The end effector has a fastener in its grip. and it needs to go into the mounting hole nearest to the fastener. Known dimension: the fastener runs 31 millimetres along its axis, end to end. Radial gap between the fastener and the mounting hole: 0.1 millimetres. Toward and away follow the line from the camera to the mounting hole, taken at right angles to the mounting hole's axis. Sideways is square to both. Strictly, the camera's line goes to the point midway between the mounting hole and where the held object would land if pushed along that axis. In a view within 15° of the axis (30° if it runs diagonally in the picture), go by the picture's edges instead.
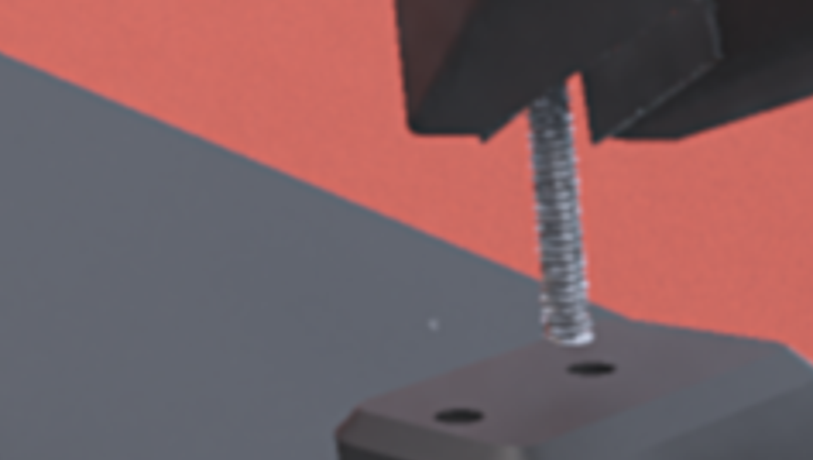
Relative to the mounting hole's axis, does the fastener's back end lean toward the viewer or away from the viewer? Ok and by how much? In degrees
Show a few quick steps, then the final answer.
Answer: Tip at (568, 338)
20 mm back along its center line: (549, 120)
If it were straight, that would be at (542, 118)
The difference has a component of 2.3 px toward the viewer
At about 1.61 px/mm, that's 2.3 / 1.61 = 1.4 mm
Its back end leans asin(1.4 / 20) = 4° that way, so its tip points away from the viewer
=> 4° toward
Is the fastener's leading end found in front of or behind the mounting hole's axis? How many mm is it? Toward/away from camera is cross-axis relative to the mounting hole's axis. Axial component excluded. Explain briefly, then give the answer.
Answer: Tip at (568, 338), mounting hole at (591, 368)
Gap along the axis ≈ 4.3 mm
Pushed straight in, it lands at (573, 384)
Its miss has a component of 15.1 px toward the viewer
Scale that way ≈ 3.3 px/mm
Offset = 15.1 / 3.3 = 4.6 mm
=> 4.6 mm in front
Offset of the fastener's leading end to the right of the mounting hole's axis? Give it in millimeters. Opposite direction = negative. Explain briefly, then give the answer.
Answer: Tip at (568, 338), mounting hole at (591, 368)
Gap along the axis ≈ 4.3 mm
Pushed straight in, it lands at (573, 384)
Its miss has a component of 19.8 px to the left
Scale that way ≈ 12.16 px/mm
Offset = 19.8 / 12.16 = 1.6 mm
=> -1.6
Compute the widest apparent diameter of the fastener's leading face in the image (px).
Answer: 48
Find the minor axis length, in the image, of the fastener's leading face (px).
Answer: 15
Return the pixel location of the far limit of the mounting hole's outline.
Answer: (590, 362)
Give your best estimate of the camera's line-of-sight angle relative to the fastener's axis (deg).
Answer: 70
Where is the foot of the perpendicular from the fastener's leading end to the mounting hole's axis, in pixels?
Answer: (586, 323)
